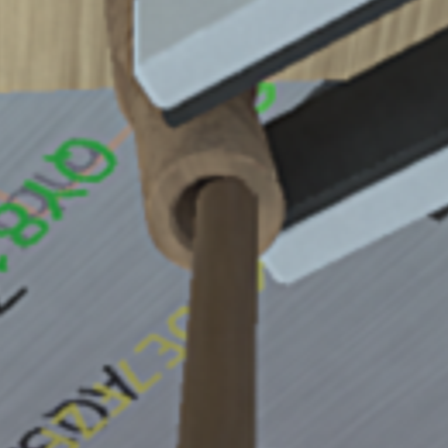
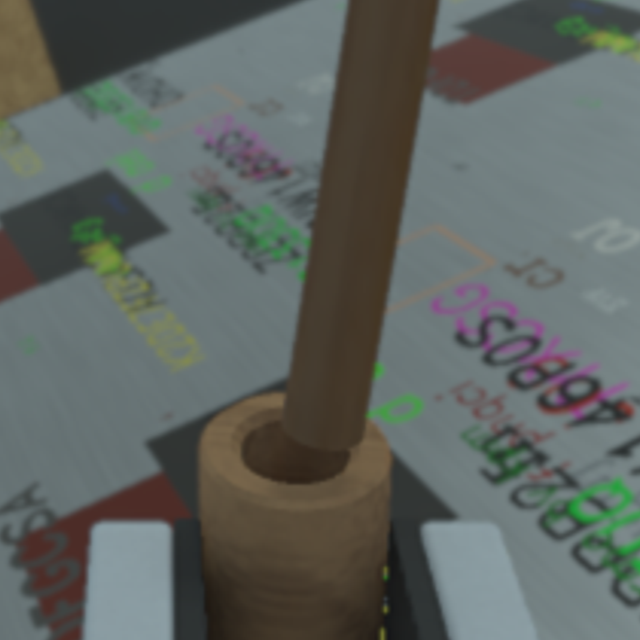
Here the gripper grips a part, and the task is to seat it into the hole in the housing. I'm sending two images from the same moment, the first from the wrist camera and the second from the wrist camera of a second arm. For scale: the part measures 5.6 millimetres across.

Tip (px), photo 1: (227, 206)
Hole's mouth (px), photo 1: (215, 215)
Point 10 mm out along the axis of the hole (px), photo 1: (227, 272)
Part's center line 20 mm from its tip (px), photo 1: (222, 315)
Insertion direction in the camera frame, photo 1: [-0.01, -0.31, 0.95]
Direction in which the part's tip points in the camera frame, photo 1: [0.12, -0.24, 0.96]
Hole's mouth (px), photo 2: (295, 443)
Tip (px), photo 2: (322, 427)
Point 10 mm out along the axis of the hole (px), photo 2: (297, 316)
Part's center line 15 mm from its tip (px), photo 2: (357, 219)
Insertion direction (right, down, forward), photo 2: [0.01, 0.94, 0.35]
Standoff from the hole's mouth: 2.7 mm
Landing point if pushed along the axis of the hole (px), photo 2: (321, 460)
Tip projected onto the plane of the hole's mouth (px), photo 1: (223, 192)
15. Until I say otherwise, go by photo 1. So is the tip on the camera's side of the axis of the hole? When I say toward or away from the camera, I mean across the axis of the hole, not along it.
Yes
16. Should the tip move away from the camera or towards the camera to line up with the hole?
Away
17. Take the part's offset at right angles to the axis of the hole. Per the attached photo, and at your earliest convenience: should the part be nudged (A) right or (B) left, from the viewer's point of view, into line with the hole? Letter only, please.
B
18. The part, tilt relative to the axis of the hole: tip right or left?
Right
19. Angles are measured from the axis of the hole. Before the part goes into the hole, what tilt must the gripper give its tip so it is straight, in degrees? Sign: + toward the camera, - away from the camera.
+6°
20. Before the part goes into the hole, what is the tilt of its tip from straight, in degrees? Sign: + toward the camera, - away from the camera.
-6°
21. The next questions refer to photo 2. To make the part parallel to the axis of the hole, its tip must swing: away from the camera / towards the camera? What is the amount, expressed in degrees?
5° away
